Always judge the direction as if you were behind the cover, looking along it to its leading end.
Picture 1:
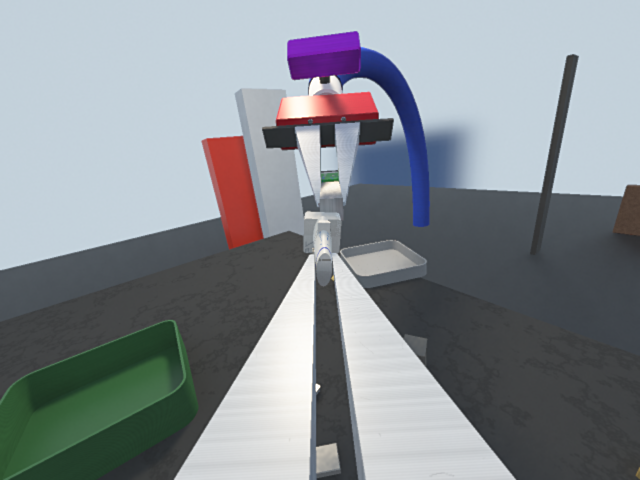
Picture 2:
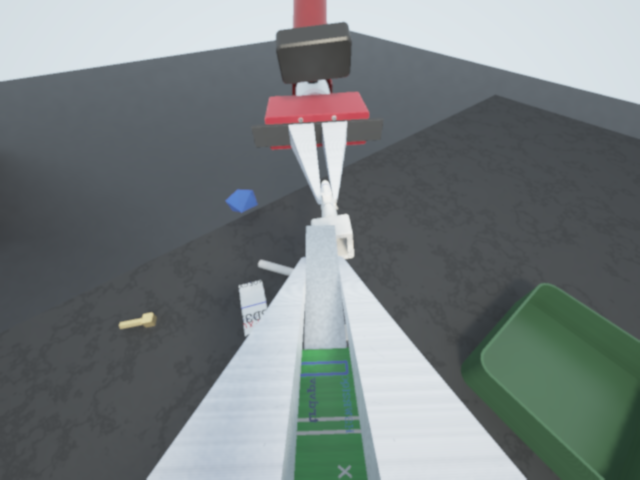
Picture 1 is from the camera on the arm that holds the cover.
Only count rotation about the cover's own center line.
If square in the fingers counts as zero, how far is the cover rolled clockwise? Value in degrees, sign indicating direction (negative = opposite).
6
